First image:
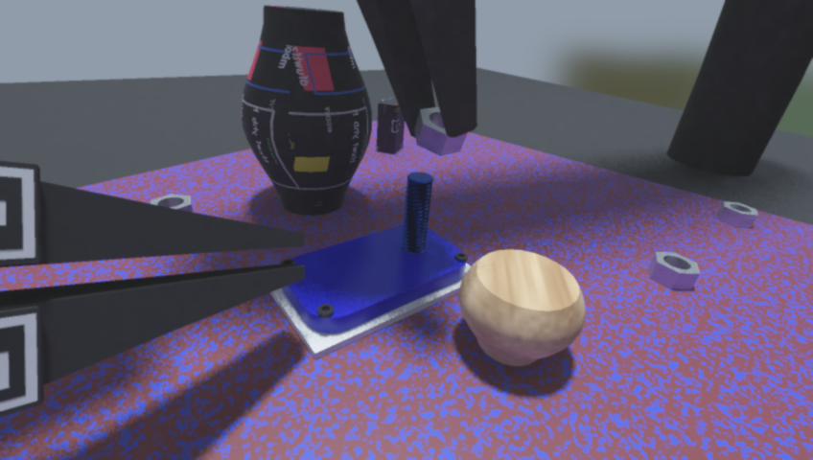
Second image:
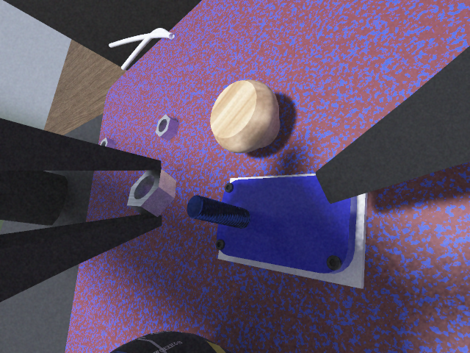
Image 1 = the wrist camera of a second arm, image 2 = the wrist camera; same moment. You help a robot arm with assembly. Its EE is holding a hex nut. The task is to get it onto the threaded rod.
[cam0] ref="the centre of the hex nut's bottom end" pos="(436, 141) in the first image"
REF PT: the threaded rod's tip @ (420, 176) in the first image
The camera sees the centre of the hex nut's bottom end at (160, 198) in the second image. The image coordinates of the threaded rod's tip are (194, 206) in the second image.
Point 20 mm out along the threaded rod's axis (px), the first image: (425, 131)
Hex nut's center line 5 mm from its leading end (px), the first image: (440, 131)
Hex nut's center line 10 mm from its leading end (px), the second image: (144, 187)
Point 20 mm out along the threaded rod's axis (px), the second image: (159, 197)
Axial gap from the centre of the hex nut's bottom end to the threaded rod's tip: 15.3 mm
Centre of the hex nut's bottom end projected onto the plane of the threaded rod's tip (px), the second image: (185, 204)
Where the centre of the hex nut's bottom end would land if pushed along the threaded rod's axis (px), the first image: (432, 174)
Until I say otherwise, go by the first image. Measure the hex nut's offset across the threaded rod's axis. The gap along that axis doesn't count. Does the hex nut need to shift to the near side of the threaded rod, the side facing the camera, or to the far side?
near
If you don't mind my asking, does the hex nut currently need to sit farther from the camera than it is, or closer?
closer
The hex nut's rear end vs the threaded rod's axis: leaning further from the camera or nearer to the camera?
Nearer
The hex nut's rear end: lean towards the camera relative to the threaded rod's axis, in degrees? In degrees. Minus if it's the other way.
15
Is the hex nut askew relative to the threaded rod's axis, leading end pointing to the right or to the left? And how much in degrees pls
Left, 11°
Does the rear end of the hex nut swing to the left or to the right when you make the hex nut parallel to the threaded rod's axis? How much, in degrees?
Left, 11°
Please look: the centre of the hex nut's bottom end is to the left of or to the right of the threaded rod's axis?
Right
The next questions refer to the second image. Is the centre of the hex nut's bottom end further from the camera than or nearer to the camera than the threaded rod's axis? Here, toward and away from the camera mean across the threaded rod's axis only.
Further
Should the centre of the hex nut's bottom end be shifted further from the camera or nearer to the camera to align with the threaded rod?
Nearer
